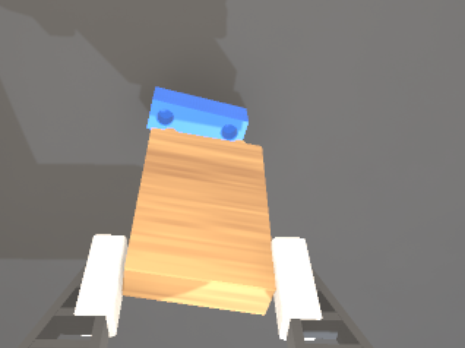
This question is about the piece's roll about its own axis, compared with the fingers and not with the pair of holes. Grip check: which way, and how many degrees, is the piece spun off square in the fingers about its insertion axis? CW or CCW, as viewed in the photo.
CW 10°
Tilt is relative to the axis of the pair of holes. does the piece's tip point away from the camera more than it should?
no
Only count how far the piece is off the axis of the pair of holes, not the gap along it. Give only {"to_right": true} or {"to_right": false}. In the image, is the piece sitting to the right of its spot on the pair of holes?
{"to_right": true}
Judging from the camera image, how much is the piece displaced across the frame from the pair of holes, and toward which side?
3 mm toward the right
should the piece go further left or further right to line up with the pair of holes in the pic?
further left
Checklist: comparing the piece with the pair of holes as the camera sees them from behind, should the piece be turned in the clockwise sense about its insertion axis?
Yes
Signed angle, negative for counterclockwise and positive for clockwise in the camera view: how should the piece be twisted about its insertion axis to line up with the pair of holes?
4°
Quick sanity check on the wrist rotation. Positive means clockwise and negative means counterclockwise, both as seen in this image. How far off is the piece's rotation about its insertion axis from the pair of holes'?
-4°
